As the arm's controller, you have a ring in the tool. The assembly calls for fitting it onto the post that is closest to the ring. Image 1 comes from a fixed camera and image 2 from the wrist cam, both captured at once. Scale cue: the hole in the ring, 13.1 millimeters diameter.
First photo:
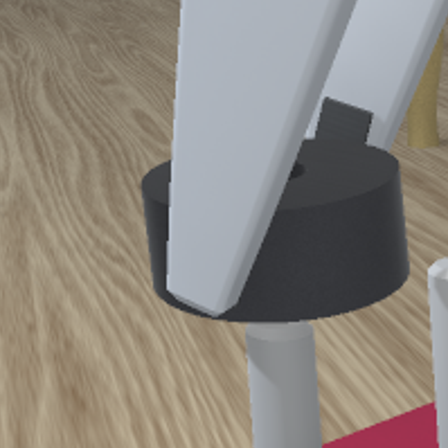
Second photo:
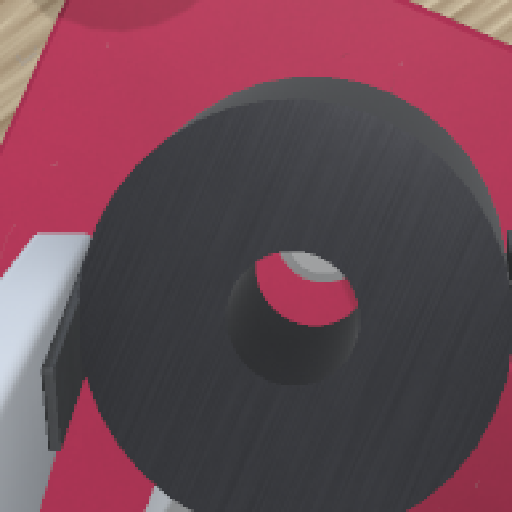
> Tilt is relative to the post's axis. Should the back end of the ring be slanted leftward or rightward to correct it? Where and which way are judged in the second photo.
It should be slanted rightward.
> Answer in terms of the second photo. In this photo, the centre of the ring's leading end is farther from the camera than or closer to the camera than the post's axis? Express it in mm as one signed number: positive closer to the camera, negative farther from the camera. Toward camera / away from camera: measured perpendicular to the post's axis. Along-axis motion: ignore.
-1
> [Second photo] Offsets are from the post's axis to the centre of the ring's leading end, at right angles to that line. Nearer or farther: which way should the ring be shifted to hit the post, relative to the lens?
Nearer
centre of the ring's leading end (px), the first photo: (278, 274)
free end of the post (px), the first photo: (278, 320)
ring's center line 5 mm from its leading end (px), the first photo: (275, 246)
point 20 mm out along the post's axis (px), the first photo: (270, 205)
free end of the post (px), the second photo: (323, 237)
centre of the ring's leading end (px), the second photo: (313, 266)
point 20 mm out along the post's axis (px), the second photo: (316, 289)
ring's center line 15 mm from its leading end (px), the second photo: (296, 309)
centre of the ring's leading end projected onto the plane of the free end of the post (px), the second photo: (316, 246)
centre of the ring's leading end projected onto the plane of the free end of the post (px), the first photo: (282, 322)
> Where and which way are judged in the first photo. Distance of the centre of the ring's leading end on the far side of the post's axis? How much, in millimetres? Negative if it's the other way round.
-1
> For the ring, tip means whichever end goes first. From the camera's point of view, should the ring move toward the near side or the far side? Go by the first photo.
Toward the far side.
